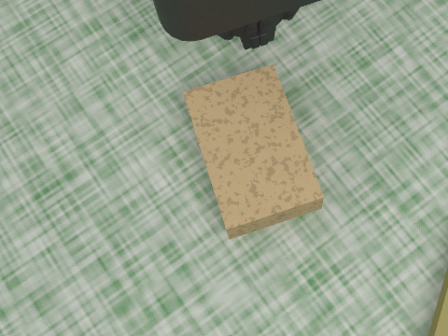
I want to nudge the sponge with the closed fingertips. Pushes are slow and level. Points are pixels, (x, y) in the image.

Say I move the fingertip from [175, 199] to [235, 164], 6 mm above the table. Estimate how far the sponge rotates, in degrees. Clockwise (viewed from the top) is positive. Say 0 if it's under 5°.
0
